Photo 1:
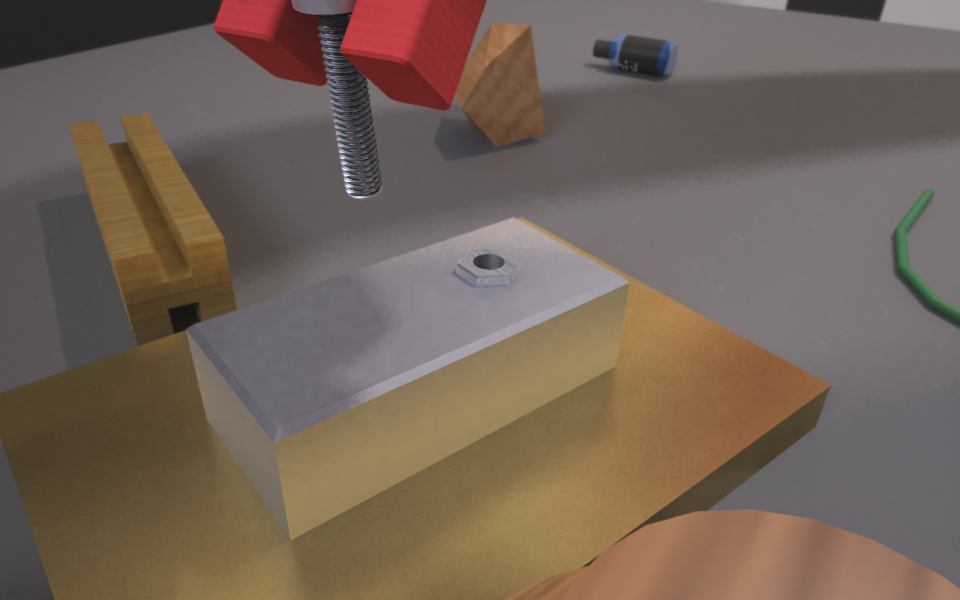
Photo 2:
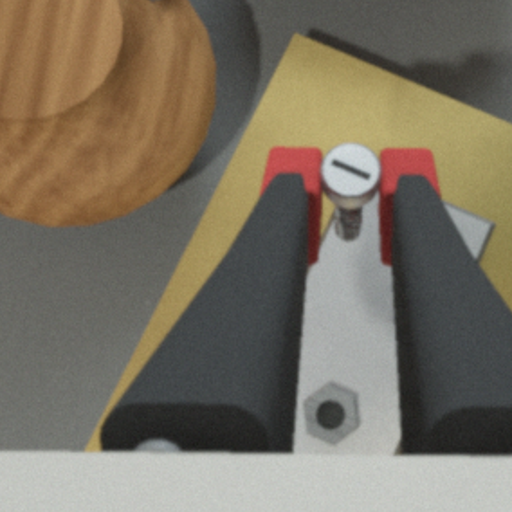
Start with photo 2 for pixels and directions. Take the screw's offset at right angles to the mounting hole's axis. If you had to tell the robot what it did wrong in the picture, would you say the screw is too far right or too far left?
I'd say it's too far right.

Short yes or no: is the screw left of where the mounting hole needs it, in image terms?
No

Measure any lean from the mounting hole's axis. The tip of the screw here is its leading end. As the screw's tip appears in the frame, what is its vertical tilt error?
Tip tilted down

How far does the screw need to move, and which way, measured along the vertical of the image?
38.6 mm toward the bottom
